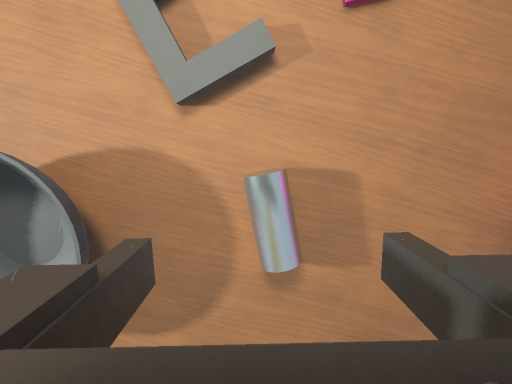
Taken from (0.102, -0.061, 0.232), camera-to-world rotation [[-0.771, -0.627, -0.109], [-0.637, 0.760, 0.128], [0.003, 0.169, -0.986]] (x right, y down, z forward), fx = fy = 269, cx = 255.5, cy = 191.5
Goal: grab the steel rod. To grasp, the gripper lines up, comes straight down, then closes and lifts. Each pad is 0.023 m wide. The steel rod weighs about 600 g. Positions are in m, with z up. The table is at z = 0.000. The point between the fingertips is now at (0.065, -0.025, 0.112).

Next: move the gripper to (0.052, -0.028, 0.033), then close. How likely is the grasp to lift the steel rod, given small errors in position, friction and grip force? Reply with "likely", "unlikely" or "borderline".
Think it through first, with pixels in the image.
Open fingertips: (209, 224) and (347, 221)
Their height above the table: 0.033 m
Way in: clear.
The fingers overlap it by 0.003 m from their tips.
They meet a corner or a slope.
That's too steep for friction to hold.
Answer: unlikely

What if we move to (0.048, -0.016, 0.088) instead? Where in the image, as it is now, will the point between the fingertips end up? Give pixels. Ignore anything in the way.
(278, 270)

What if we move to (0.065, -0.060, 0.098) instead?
(310, 195)

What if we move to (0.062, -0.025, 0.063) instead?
(267, 228)

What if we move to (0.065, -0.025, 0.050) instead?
(263, 220)
